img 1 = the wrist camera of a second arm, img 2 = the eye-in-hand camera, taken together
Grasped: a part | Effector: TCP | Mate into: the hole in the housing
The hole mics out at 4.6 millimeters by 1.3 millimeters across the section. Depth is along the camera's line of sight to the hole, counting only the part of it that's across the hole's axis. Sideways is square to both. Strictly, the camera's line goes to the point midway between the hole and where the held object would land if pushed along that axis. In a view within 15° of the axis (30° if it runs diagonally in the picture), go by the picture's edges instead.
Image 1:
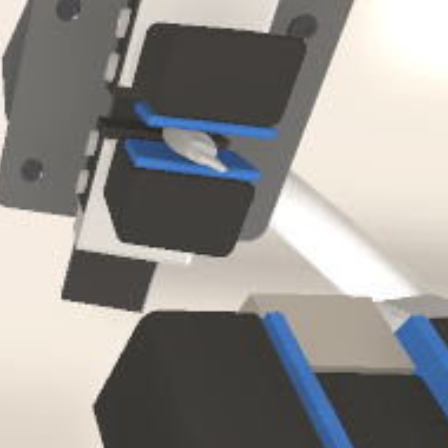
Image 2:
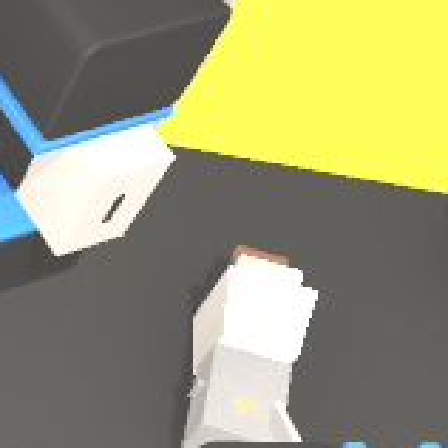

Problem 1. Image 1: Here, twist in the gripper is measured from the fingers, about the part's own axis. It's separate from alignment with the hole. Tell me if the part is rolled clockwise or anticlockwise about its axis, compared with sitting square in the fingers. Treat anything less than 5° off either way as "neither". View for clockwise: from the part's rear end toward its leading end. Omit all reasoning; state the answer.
anticlockwise
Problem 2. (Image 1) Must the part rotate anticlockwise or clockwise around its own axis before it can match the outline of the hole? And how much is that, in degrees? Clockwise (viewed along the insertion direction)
19° clockwise
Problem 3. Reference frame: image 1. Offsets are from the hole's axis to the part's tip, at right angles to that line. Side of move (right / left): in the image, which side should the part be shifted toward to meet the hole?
Left
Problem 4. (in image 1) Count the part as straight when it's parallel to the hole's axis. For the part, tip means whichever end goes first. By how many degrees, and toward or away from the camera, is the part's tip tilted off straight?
29 degrees, toward the camera.
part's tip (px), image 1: [212, 164]
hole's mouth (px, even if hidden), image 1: [287, 324]
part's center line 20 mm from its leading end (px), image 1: [188, 141]
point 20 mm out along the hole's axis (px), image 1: [226, 209]
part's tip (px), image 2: [274, 413]
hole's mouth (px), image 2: [113, 209]
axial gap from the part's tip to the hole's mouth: 29.7 mm
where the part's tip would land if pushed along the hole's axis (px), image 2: [118, 200]
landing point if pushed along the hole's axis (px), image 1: [299, 324]
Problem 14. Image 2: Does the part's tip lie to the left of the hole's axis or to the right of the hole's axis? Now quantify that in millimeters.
0.9 mm right
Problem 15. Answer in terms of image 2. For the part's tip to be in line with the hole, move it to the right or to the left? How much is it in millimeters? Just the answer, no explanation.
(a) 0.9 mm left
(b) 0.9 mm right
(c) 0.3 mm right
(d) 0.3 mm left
a
